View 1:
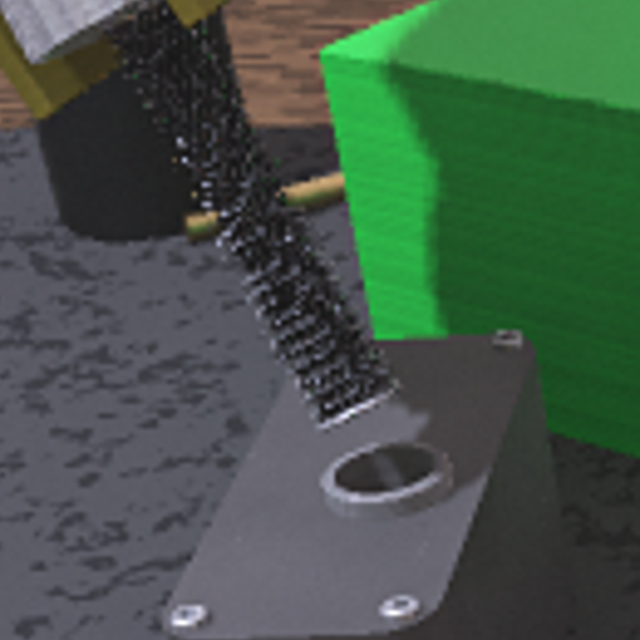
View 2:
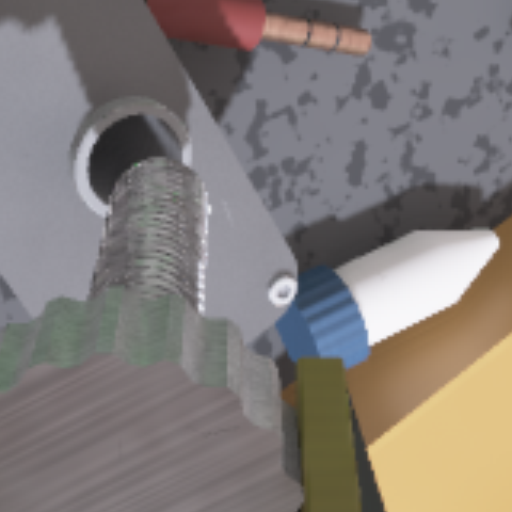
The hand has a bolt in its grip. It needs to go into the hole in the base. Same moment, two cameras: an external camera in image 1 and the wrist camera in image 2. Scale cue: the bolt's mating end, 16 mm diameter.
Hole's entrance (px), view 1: (385, 469)
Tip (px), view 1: (360, 410)
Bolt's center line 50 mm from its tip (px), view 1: (205, 123)
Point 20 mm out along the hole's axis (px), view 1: (363, 357)
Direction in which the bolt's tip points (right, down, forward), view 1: [0.45, 0.85, 0.29]
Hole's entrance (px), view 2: (135, 162)
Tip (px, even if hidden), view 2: (160, 201)
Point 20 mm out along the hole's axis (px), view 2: (182, 205)
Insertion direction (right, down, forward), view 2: [-0.43, -0.24, 0.87]
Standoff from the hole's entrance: 11.8 mm
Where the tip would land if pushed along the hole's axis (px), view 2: (133, 176)
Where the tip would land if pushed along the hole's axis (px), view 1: (373, 475)

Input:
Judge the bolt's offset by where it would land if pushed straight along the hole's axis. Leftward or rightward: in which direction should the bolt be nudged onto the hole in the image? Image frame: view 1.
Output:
Rightward

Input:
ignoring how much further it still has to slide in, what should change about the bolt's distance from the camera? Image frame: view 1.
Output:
make it farther

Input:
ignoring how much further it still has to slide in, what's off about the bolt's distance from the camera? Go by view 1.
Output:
it's too close

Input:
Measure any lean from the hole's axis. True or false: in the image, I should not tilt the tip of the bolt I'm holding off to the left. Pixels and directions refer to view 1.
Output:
False

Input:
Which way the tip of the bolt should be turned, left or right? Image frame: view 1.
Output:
It should be turned to the left.

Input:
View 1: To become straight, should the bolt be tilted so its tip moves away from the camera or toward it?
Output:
It should be tilted so its tip moves away from the camera.

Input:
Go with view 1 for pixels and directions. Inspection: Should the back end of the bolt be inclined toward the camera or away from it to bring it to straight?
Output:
The back end should be inclined 19° toward the camera.

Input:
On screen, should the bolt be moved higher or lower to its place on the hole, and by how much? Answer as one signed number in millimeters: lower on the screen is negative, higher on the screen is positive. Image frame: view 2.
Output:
+2.5 mm

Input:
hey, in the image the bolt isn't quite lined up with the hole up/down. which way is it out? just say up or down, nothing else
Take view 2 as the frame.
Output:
down
